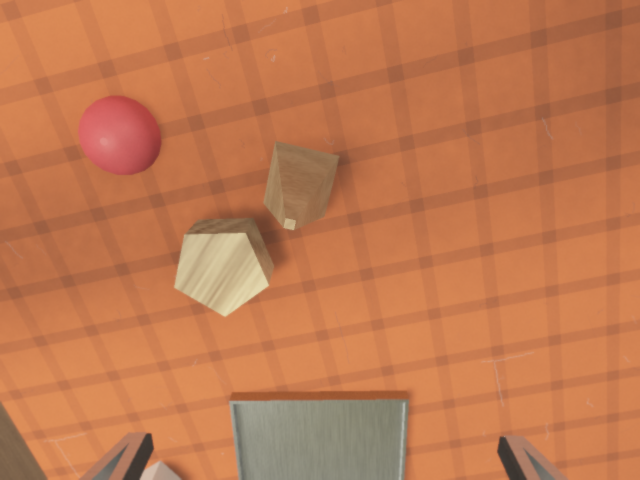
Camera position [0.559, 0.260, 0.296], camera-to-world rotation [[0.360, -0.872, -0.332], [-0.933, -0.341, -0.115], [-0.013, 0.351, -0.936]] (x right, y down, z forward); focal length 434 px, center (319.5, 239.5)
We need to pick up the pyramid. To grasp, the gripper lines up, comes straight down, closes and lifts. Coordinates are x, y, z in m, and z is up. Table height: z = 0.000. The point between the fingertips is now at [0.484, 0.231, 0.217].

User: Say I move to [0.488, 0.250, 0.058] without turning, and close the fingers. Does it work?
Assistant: Yes.

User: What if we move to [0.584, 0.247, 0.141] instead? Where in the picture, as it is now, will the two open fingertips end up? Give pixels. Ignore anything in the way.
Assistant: [267, 14] and [522, 13]

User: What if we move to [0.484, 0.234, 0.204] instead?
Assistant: [164, 399] and [472, 401]

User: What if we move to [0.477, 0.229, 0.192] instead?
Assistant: [187, 394] and [462, 396]
